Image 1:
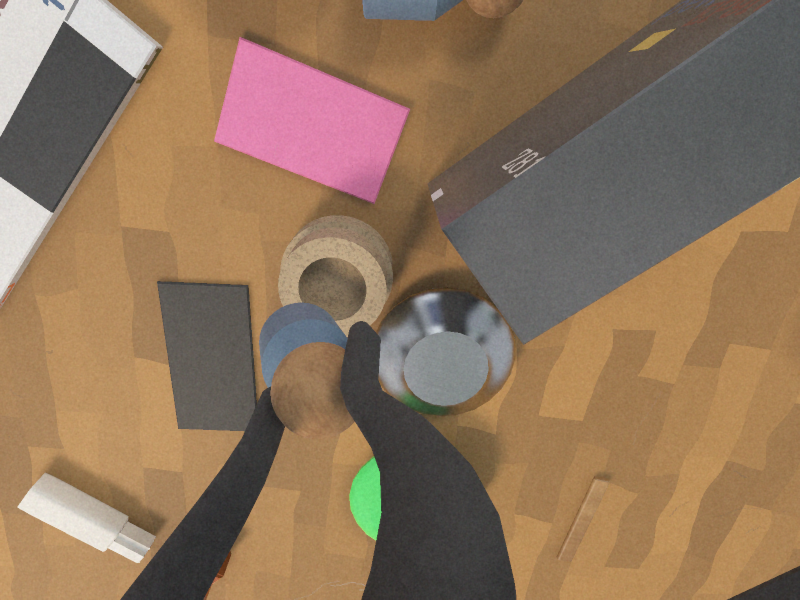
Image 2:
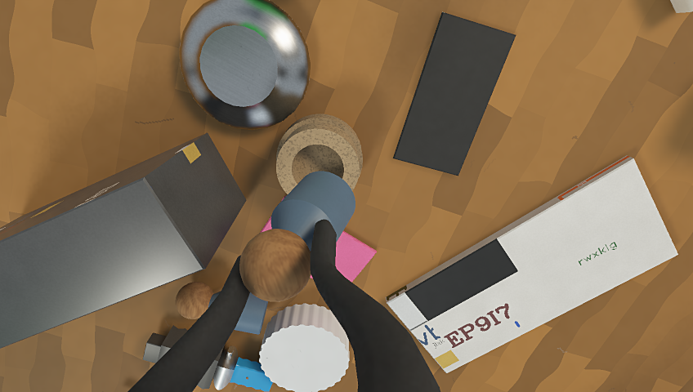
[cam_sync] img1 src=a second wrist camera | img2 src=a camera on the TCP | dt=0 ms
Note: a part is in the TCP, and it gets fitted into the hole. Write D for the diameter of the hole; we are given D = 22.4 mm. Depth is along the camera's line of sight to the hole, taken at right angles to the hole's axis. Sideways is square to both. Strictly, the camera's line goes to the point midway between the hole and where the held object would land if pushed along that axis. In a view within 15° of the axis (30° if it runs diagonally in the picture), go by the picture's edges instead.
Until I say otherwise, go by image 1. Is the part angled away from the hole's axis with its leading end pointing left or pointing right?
Left

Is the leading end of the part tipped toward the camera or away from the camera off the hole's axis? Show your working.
Leading end at [300, 341]
30 mm back along its center line: [314, 378]
If it were straight, that would be at [275, 404]
The difference has a component of 32.7 px toward the camera
At about 3.94 px/mm, that's 32.7 / 3.94 = 8.3 mm
Its back end leans asin(8.3 / 30) = 16° that way, so its leading end points away from the camera
Answer: Away

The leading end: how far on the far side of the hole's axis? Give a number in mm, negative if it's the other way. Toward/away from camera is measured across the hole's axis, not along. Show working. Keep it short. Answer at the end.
Image 1: leading end at [300, 341], hole at [332, 289]
Image 2: leading end at [326, 198], hole at [317, 169]
Let g be the gap along the axis, d the offset away from image 1's camera, and s the offset to the right in image 1
s ≈ -3.9 mm
In image 1 it looks 15.8 mm out along the axis: 0.38 g + 0.92 d + 0.03 s = 15.8
In image 2 it looks 9.1 mm out along the axis: 0.33 g - 0.88 d - 0.34 s = 9.1
Solving: g = 33.2 mm, d = 3.6 mm
Answer: 3.6

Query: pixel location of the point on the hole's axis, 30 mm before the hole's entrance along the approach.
[319, 330]

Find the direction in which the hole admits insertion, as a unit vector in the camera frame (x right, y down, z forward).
[0.00, -0.38, 0.92]

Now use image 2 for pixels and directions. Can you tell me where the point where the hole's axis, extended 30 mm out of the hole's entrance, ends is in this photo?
[312, 197]

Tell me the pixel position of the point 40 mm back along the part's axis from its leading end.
[271, 271]

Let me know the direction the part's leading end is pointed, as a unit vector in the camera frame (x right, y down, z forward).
[0.32, -0.47, 0.82]

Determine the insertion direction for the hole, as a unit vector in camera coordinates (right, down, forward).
[0.00, -0.38, 0.92]

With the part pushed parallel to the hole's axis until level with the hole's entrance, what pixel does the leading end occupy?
[329, 168]

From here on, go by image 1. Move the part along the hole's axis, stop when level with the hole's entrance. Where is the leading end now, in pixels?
[317, 295]

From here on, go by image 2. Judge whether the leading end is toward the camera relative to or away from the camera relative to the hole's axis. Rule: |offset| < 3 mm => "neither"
neither
